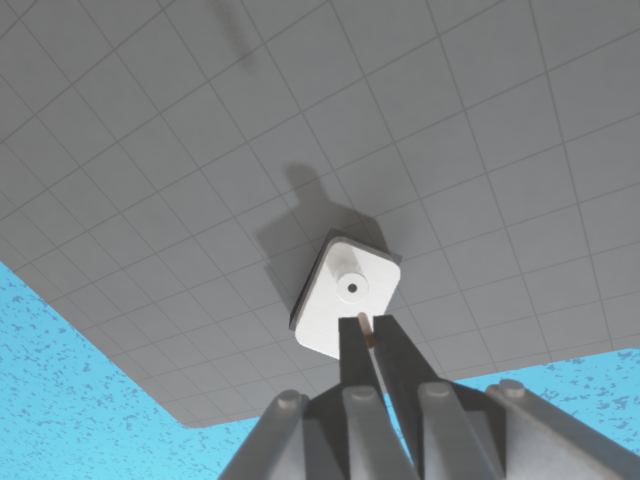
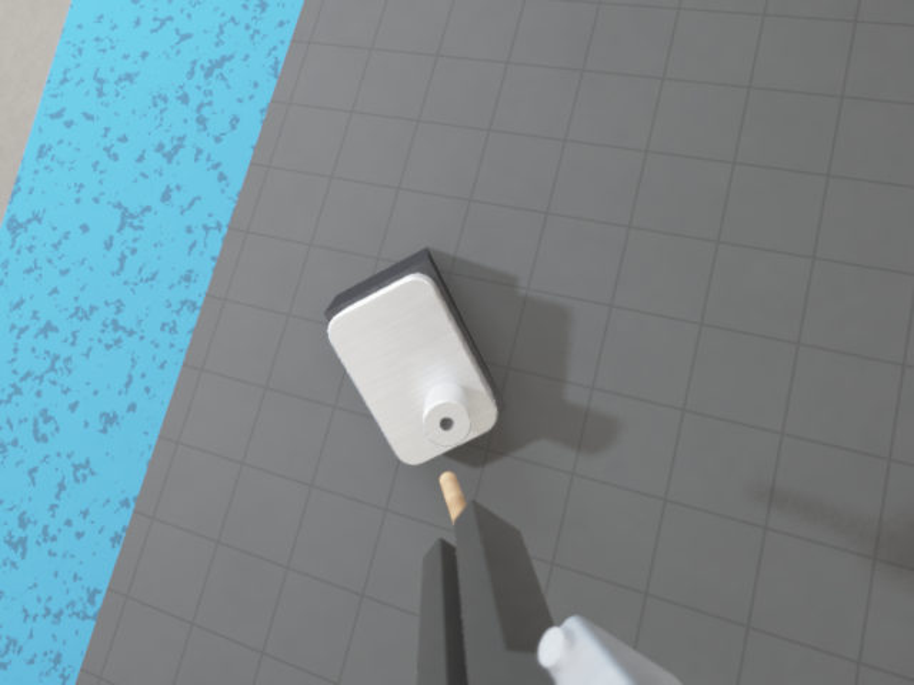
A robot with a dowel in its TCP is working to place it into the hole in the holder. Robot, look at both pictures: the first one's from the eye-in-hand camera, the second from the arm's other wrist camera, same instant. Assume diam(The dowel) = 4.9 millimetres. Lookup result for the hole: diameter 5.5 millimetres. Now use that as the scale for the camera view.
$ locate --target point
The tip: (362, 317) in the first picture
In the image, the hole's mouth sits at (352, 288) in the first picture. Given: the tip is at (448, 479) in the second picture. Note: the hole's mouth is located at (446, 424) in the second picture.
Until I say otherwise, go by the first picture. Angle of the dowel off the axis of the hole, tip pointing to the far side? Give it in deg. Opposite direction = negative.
11
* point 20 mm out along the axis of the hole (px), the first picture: (356, 300)
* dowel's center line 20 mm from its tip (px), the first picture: (364, 327)
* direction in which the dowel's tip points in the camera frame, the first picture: [0.08, 0.01, 1.00]
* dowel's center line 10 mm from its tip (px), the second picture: (454, 497)
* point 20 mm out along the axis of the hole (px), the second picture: (446, 444)
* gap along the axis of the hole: 44.8 mm
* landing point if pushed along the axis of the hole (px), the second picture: (448, 425)
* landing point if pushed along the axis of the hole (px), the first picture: (352, 287)
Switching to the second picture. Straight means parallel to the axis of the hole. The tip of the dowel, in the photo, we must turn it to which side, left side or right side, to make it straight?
right
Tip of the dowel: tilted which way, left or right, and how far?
11° to the left
